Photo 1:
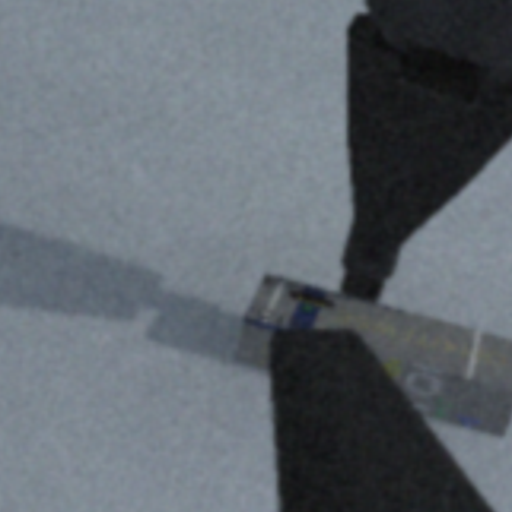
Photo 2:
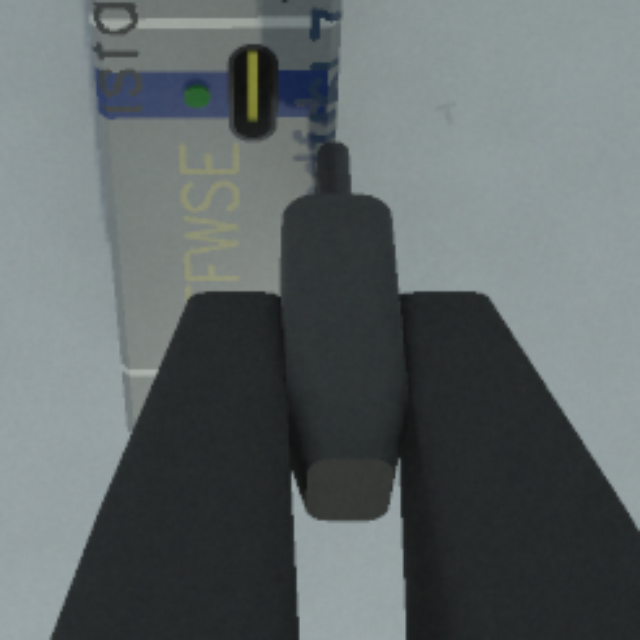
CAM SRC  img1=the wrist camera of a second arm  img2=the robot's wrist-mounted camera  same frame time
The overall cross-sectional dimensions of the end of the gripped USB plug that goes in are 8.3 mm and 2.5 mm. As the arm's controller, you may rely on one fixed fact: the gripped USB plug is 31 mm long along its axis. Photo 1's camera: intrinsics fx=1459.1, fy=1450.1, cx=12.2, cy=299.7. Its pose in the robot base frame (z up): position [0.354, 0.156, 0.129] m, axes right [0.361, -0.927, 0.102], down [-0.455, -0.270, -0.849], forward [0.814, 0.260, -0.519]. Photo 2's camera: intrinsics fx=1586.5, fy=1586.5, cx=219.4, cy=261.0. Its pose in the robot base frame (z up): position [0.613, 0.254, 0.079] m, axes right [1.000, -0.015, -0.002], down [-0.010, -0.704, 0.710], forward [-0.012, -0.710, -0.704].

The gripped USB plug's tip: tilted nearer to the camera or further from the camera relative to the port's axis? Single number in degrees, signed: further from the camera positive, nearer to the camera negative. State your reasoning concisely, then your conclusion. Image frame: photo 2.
If it were straight, the gripped USB plug would be seen about 42° from end-on
It's seen about 43° from end-on
Its tail end leans 43 - 42 = 1° further from the camera, so its tip points nearer to the camera
Answer: -1
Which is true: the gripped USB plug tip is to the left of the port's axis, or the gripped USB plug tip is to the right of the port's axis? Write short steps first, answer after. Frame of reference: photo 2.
Tip at (331, 177), port at (253, 94)
Gap along the axis ≈ 0.2 mm
Pushed straight in, it lands at (331, 175)
Its miss has a component of 74.2 px to the right
Scale that way ≈ 12.7 px/mm
Offset = 74.2 / 12.7 = 5.8 mm
Answer: right
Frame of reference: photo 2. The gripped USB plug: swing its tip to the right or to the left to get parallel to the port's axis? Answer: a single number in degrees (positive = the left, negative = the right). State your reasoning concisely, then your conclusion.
Tip at (331, 177)
30 mm back along its center line: (348, 482)
If it were straight, that would be at (352, 477)
The difference has a component of 4.5 px to the left
At about 14.87 px/mm, that's 4.5 / 14.87 = 0.3 mm
Its tail end leans asin(0.3 / 30) = 1° that way, so its tip points to the right
Answer: 1
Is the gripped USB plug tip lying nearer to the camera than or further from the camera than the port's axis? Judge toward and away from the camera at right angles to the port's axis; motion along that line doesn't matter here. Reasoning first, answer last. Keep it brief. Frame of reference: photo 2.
Photo 2: tip at (331, 177), port at (253, 94)
Photo 1: tip at (359, 295), port at (311, 299)
Let g be the gap along the axis, d the offset away from photo 2's camera, and s the offset to the right in photo 2
s ≈ 5.8 mm
In photo 2 it looks 6.8 mm out along the axis: 0.63 g + 0.77 d - 0.03 s = 6.8
In photo 1 it looks 2.9 mm out along the axis: 0.87 g - 0.01 d + 0.49 s = 2.9
Solving: g = 0.2 mm, d = 8.9 mm
Answer: further
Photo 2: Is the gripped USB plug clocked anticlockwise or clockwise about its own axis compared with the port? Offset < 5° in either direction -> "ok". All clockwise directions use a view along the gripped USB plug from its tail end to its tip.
ok
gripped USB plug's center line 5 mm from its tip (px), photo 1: (365, 275)
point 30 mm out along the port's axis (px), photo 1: (344, 166)
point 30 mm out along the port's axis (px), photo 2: (259, 393)
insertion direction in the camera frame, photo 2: [0.00, -0.71, 0.70]
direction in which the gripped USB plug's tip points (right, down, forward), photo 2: [0.01, -0.72, 0.69]
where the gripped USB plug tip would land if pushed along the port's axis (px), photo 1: (359, 296)
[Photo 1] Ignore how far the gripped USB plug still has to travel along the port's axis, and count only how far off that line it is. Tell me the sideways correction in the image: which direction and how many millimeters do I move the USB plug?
Left, 8.9 mm
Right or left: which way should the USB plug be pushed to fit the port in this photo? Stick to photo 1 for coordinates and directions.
It should be pushed to the left.
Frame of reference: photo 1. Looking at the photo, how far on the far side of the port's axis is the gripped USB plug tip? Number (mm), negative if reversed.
5.8
